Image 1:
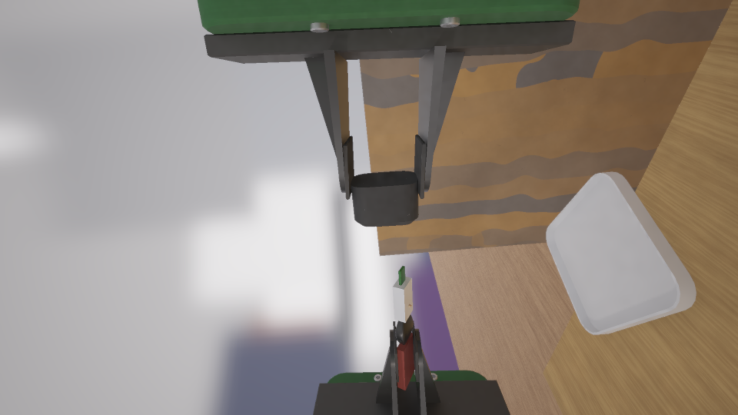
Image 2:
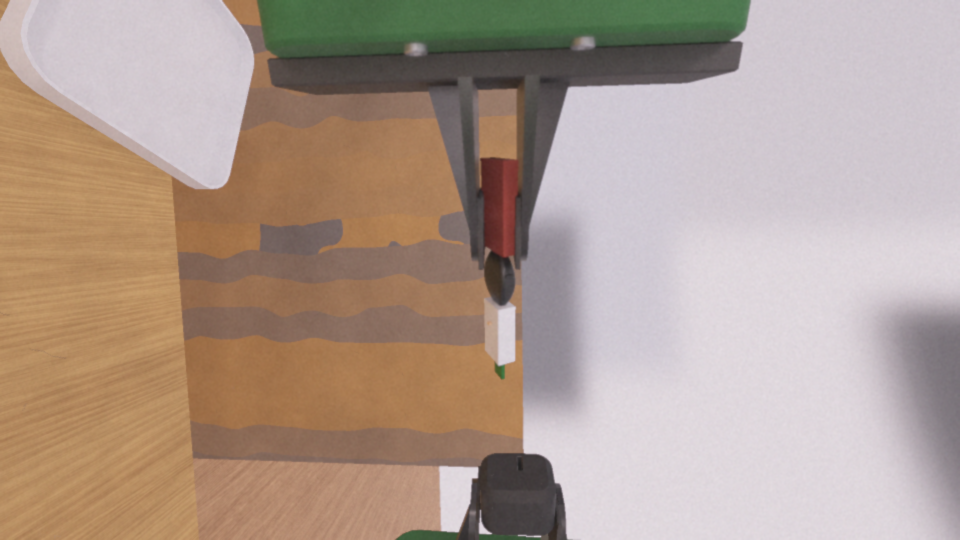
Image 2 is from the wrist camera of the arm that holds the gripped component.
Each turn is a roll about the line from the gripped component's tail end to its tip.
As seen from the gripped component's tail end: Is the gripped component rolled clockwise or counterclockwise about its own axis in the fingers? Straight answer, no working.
counterclockwise
